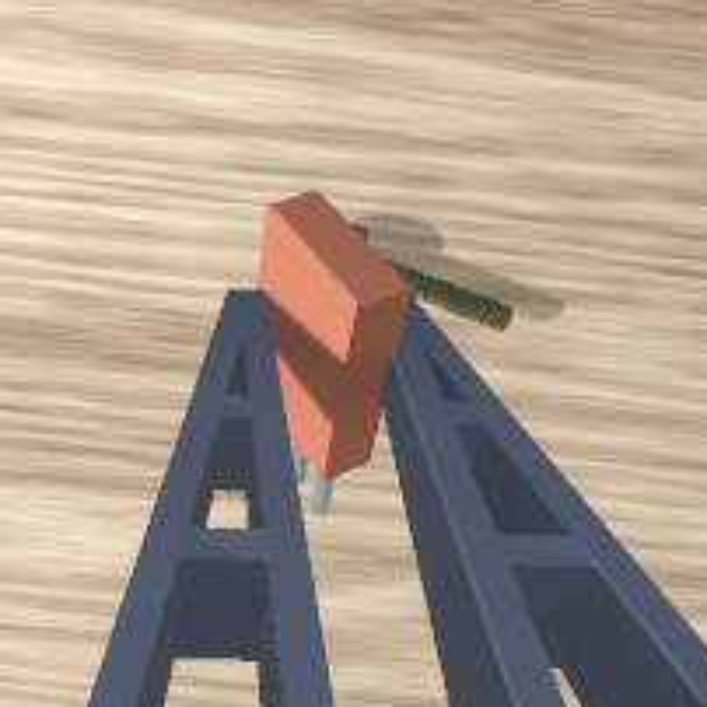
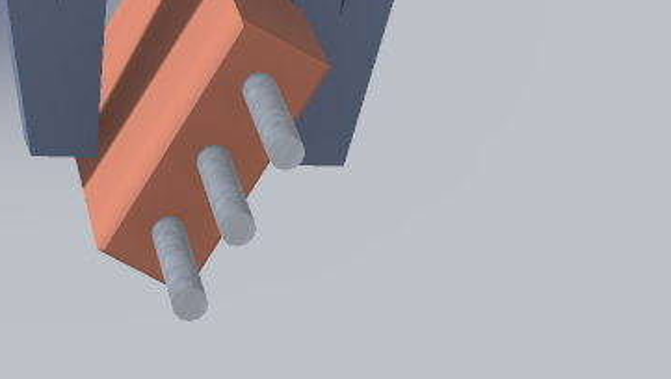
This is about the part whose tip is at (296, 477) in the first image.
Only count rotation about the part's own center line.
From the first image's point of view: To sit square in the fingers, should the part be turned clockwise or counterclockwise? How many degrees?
26.6° clockwise

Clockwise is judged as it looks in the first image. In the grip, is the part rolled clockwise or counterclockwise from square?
counterclockwise

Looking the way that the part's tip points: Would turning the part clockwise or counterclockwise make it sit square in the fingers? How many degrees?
26.6° clockwise
